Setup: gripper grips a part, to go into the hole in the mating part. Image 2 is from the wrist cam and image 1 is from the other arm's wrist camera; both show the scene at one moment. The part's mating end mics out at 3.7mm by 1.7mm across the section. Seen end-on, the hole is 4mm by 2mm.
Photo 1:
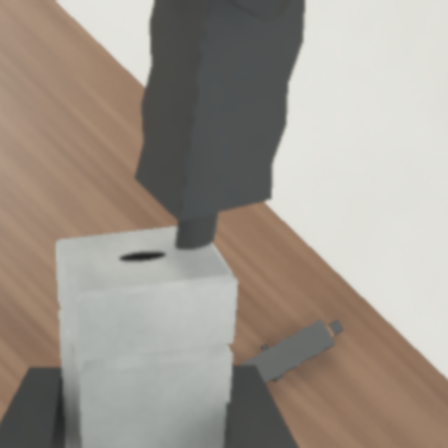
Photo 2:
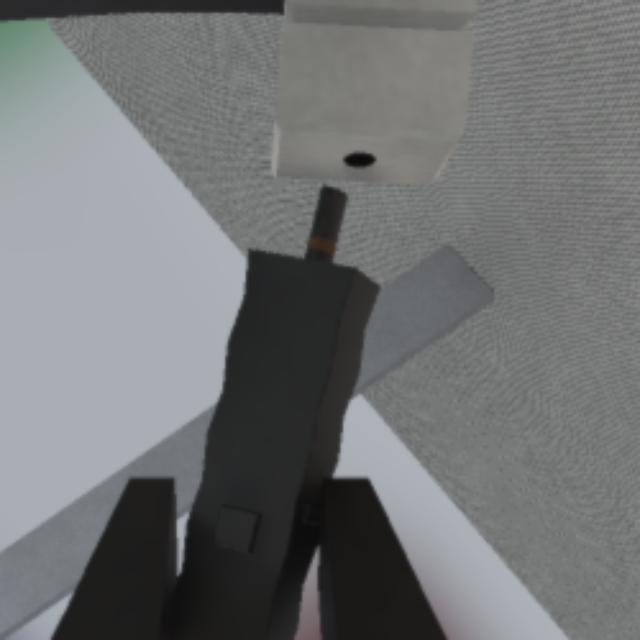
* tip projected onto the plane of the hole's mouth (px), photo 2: (336, 173)

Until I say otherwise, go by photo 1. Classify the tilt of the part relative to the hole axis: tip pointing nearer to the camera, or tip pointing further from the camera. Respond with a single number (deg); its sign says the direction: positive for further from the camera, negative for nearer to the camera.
7
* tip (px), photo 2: (334, 191)

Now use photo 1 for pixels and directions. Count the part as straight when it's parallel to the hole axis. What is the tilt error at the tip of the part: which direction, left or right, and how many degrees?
Left, 5°
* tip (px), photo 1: (194, 243)
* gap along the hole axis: 1.2 mm

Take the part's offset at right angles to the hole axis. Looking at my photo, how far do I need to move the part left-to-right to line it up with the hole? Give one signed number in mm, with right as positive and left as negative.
-4.2 mm

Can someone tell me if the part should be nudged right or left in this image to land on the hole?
It should be nudged left.

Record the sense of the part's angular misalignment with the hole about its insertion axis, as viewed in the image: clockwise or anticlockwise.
anticlockwise
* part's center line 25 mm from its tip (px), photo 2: (247, 564)
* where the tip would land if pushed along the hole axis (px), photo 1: (193, 257)
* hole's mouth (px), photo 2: (359, 160)
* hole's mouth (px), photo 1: (142, 256)

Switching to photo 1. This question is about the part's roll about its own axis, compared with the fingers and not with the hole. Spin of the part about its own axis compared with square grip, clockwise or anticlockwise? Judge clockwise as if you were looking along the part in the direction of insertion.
anticlockwise
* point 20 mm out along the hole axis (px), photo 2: (329, 482)
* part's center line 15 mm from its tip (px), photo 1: (221, 59)

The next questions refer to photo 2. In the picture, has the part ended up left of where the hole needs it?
Yes

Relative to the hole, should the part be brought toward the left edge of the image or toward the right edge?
It should be brought toward the right edge.

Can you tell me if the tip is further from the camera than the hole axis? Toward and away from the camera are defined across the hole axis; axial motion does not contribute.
yes

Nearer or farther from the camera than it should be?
farther
